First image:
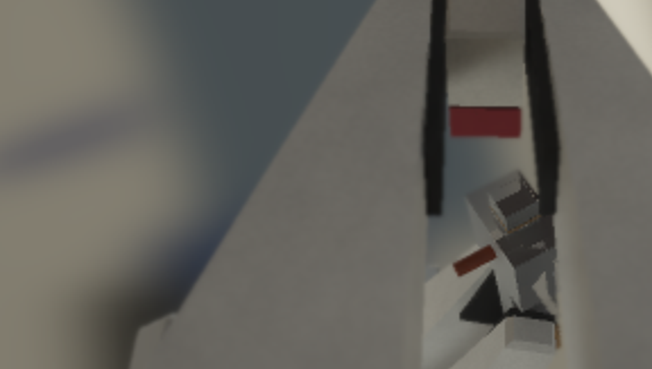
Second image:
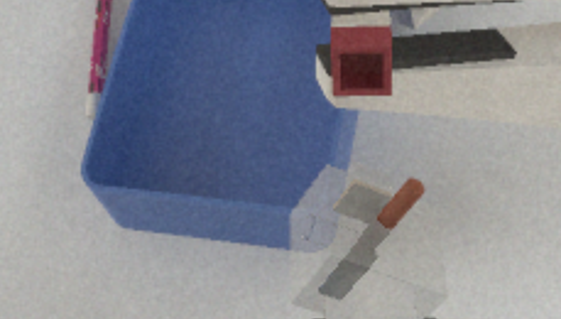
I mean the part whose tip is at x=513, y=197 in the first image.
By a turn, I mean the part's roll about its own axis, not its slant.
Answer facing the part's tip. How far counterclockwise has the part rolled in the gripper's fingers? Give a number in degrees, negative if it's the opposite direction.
31

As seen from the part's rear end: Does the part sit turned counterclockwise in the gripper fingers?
no

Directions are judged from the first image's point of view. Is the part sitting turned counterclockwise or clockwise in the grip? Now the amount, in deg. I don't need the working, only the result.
counterclockwise, 31°
